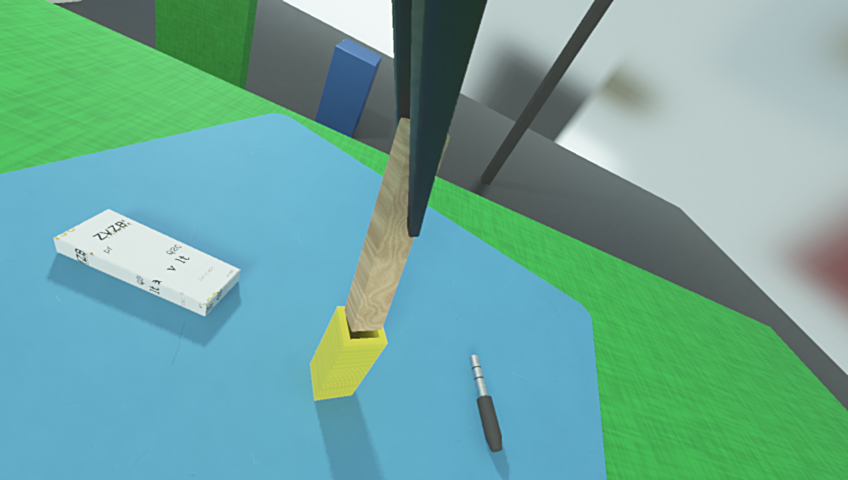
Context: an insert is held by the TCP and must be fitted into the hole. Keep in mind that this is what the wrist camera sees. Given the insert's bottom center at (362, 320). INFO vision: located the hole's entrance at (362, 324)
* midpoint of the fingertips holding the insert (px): (407, 196)
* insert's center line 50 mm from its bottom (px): (394, 220)
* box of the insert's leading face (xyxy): [344, 310, 381, 332]
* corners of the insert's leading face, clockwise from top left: (344, 310), (372, 310), (381, 330), (351, 332)
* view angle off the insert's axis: 51 deg
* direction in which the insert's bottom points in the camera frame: [-0.32, 0.86, 0.39]
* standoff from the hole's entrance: 0.0089 m
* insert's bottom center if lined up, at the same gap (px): (368, 313)

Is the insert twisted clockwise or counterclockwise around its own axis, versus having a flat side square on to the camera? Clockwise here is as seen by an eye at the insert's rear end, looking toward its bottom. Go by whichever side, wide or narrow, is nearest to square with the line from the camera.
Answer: counterclockwise

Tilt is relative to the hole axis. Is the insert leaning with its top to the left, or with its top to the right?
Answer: Top to the left

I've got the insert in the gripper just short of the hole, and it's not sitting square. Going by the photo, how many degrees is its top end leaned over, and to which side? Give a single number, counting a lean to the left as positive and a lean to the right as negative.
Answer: 10°

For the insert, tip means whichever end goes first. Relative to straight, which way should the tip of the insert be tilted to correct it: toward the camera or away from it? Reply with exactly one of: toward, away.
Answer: away

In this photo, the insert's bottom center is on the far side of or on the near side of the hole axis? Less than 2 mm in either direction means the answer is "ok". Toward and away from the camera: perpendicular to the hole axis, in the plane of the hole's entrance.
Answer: near side
